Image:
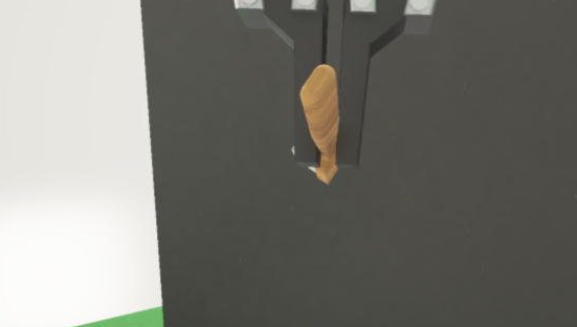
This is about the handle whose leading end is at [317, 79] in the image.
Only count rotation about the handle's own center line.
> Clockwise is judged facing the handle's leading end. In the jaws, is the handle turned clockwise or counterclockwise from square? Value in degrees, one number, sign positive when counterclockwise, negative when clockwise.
-30.3
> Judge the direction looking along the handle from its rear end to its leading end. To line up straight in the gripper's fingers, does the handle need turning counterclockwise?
No
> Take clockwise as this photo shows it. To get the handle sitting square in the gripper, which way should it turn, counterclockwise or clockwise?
Counterclockwise
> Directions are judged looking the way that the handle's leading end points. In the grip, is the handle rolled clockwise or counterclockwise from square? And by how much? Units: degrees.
Counterclockwise, 30.3°
